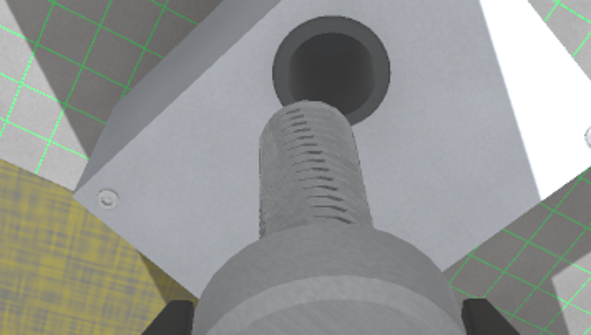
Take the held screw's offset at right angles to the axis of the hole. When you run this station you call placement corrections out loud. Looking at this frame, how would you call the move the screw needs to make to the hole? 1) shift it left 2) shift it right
2

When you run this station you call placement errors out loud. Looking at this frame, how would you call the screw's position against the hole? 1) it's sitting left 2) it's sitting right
1

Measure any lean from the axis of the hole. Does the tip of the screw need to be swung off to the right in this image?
Yes.

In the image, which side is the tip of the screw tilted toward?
Left

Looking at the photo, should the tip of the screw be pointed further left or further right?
It should be pointed further right.
